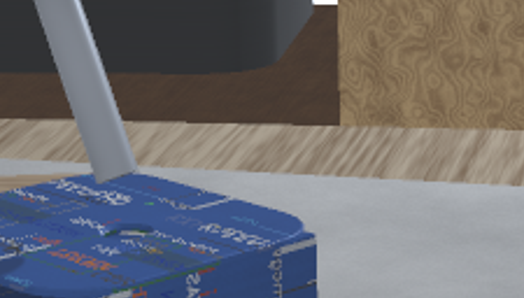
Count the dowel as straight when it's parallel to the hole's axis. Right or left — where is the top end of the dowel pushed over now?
It is pushed over to the left.
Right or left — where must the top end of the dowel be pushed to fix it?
It must be pushed to the right.
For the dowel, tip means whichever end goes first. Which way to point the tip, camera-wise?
Away from the camera.
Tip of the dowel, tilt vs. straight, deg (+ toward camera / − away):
16.9°
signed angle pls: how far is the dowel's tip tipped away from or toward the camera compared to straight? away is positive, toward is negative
-16.9°
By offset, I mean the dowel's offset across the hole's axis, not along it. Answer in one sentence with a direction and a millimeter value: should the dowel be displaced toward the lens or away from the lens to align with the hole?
It should be displaced 5 mm away from the lens.
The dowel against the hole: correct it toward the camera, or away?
away
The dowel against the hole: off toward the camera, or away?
toward the camera
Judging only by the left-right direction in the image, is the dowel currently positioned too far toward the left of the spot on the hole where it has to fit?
Yes
